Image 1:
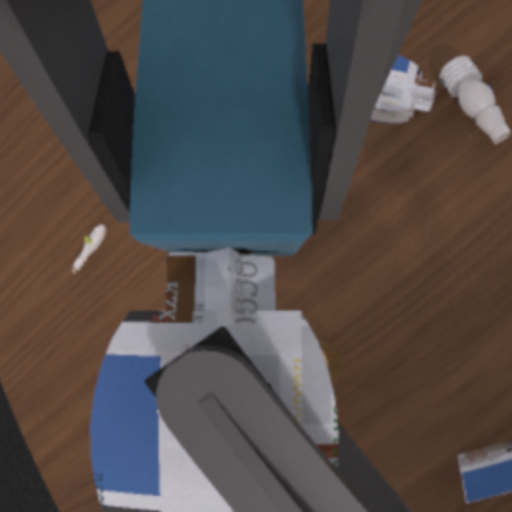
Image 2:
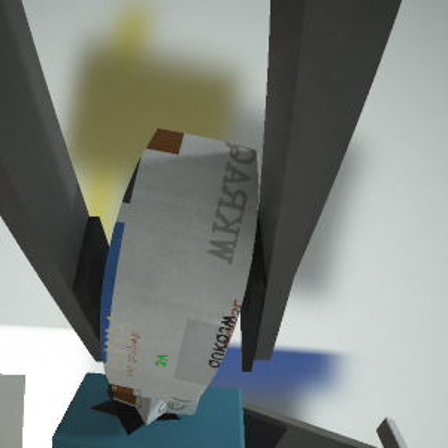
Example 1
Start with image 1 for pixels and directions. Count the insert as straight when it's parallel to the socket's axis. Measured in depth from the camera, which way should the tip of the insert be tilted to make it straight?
Toward the camera
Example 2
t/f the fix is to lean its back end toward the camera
false
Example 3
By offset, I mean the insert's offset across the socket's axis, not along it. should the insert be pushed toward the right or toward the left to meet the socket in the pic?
toward the right
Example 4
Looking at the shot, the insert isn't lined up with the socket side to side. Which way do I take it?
Right
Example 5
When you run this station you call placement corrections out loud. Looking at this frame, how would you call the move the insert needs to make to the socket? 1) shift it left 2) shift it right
2
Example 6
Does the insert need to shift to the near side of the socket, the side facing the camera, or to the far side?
far
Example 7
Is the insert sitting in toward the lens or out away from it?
in
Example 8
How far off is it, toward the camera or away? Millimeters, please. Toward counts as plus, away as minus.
+3.6 mm
